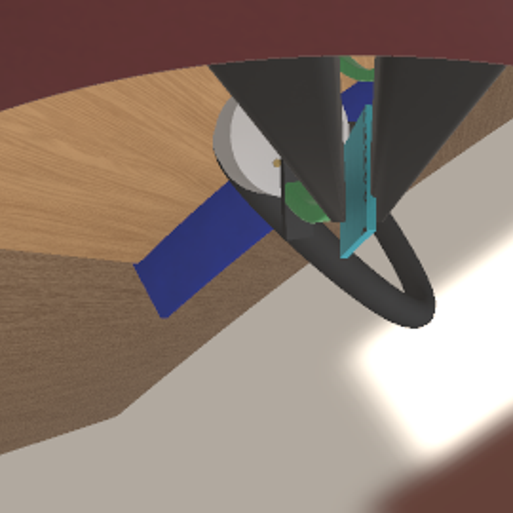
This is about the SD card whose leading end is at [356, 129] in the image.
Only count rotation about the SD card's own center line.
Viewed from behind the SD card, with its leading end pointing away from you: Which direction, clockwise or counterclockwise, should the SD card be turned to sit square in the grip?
counterclockwise
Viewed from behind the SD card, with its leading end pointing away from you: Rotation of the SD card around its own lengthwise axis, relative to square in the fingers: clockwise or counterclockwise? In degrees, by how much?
16 degrees clockwise
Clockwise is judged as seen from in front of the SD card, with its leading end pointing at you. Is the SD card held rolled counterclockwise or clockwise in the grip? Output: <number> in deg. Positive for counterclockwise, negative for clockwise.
16
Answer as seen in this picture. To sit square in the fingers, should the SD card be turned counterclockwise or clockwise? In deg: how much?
16 degrees counterclockwise
